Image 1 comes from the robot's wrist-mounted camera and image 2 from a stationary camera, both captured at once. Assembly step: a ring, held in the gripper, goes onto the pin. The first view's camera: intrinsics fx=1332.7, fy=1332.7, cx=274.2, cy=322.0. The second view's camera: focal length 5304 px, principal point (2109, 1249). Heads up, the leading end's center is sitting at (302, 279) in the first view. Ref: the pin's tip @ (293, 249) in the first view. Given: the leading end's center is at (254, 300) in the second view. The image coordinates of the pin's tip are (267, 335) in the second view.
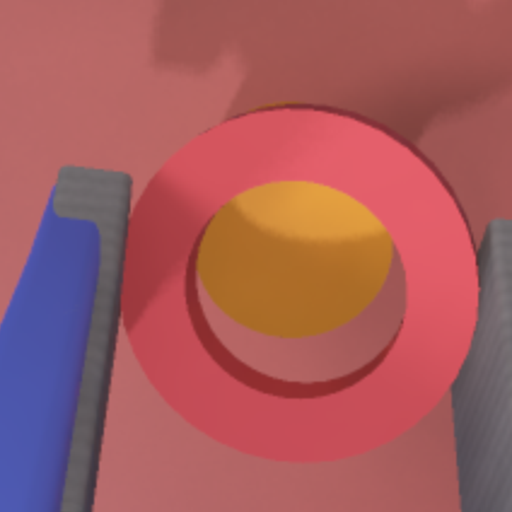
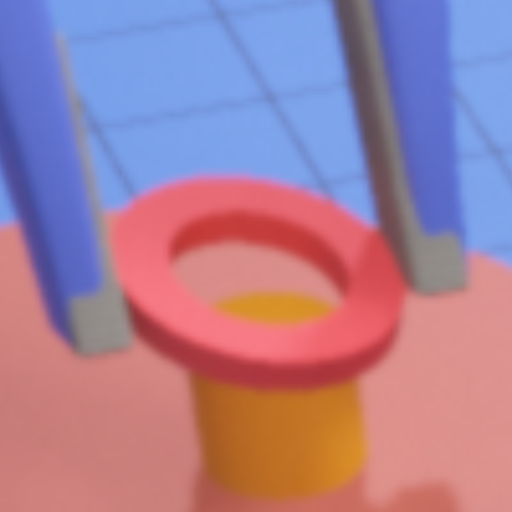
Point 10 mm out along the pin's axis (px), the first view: (298, 295)
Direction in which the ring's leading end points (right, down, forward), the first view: [0.15, -0.26, 0.95]
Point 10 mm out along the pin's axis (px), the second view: (256, 261)
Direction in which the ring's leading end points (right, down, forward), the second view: [-0.36, 0.65, 0.66]
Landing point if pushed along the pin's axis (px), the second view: (258, 332)
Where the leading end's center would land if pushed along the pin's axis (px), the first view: (300, 260)
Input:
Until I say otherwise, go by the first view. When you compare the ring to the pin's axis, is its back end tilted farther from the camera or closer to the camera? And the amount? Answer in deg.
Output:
12 degrees closer
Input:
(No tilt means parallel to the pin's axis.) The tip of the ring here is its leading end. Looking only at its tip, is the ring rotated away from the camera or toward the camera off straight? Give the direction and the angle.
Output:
Away from the camera, 12°
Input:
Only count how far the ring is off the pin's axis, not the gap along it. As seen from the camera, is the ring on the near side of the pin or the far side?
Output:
far
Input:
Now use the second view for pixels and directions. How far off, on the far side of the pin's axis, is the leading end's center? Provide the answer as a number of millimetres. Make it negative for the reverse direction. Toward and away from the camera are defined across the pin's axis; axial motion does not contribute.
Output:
0.9
